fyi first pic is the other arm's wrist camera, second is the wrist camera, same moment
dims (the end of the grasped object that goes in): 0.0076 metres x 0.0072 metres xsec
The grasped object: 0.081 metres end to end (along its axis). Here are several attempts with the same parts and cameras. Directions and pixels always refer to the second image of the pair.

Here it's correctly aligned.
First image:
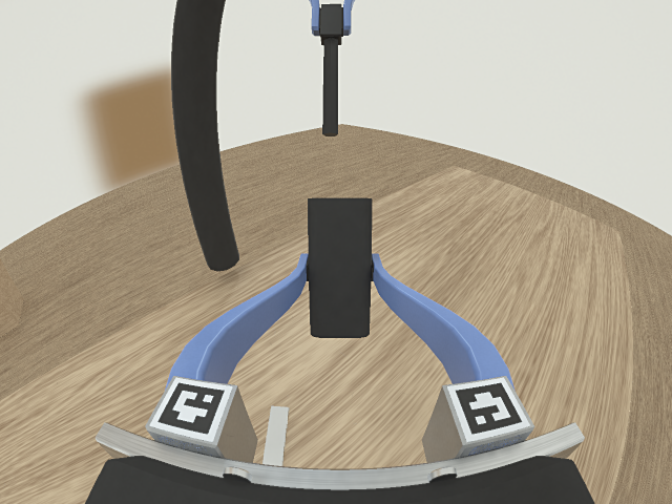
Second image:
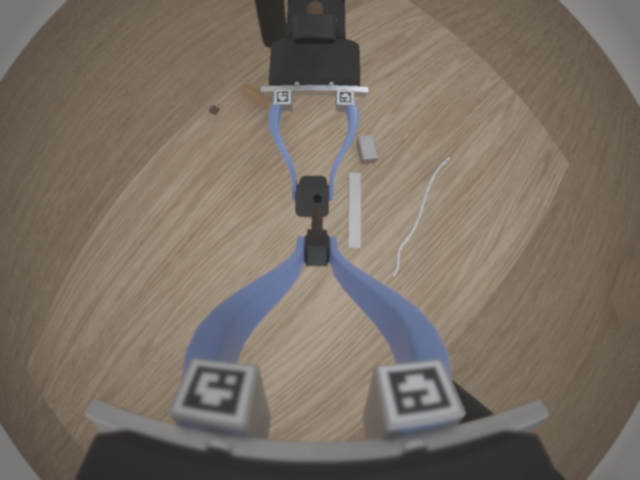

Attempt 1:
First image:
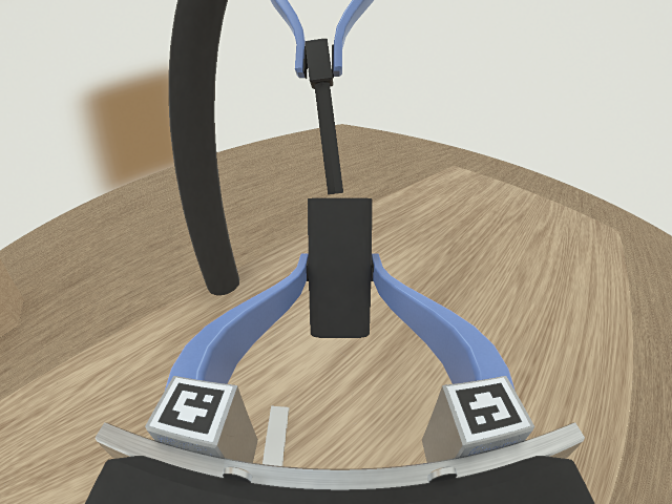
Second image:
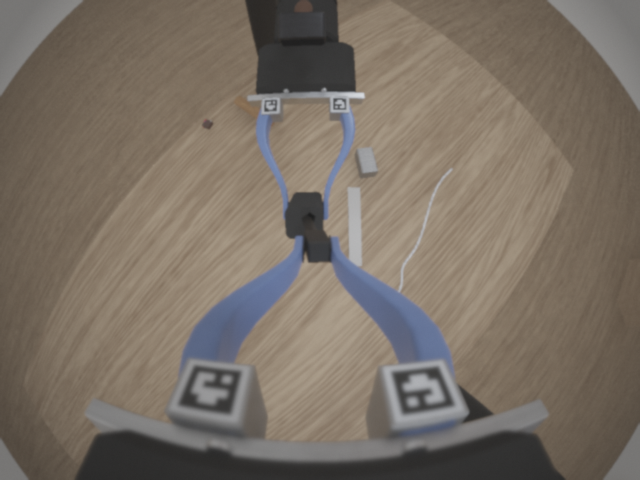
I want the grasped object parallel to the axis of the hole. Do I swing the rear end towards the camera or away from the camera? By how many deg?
5 deg away

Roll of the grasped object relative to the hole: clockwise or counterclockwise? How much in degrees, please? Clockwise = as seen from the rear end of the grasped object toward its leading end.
1 deg clockwise

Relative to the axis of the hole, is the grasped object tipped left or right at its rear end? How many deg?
6 deg right

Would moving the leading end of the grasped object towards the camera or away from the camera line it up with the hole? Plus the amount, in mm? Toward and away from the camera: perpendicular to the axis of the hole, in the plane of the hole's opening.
0.6 mm towards

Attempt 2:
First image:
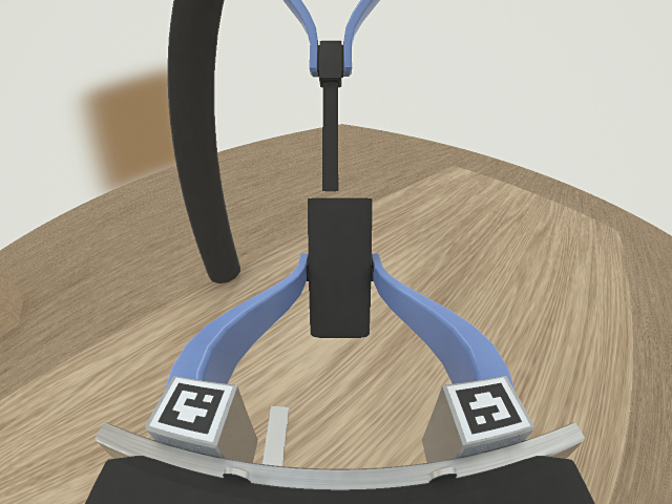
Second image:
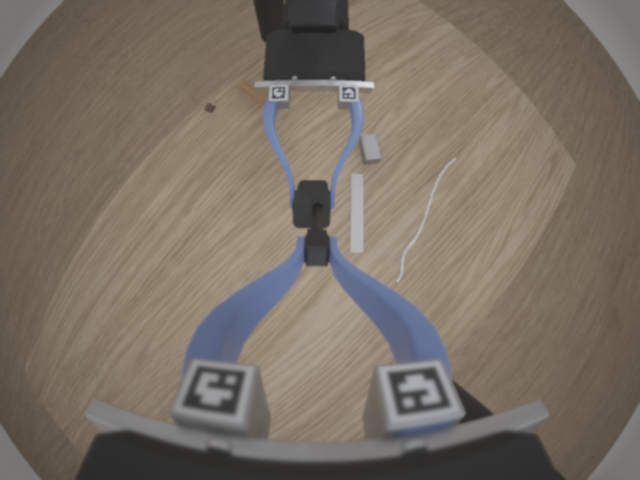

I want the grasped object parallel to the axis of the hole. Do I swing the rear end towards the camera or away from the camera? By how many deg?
0 deg

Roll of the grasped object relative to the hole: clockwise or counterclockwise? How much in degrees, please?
0 deg

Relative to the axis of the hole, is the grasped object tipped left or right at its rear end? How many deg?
0 deg

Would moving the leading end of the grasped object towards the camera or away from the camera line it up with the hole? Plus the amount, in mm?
0.1 mm away

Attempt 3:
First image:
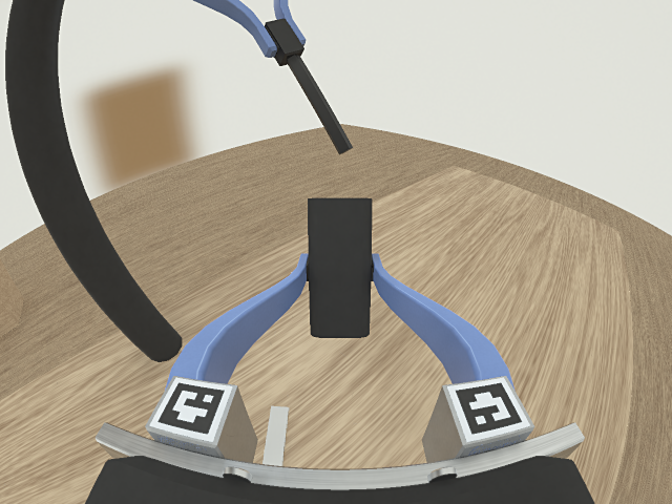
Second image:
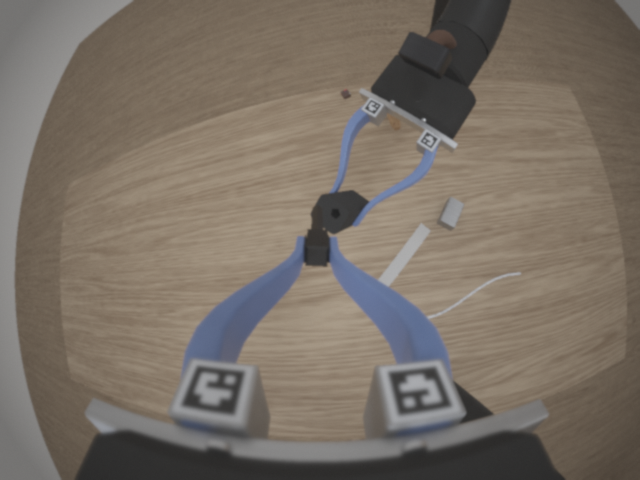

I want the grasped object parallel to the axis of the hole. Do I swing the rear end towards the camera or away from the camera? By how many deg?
23 deg away

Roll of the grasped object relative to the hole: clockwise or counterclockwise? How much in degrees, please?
26 deg counterclockwise

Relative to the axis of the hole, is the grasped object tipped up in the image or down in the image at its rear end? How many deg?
17 deg down

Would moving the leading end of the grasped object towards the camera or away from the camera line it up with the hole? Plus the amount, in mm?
3.1 mm towards

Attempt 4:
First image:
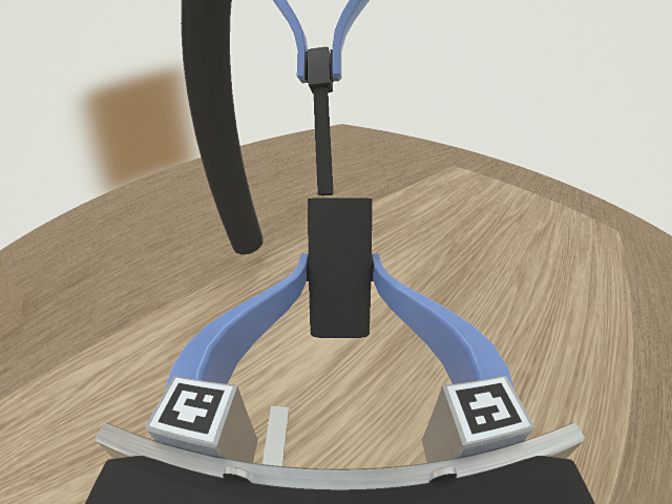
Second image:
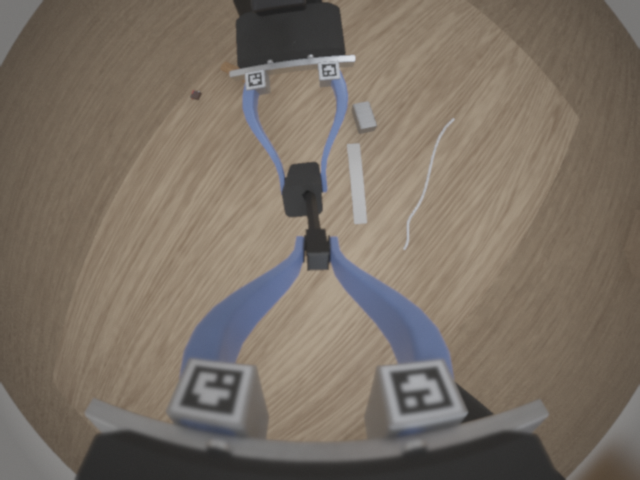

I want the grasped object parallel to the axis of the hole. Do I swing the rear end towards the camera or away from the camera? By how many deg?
2 deg towards

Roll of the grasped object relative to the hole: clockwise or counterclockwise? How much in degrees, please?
6 deg clockwise

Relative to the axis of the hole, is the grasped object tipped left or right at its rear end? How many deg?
4 deg right

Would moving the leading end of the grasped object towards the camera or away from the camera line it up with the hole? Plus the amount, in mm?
0.7 mm away
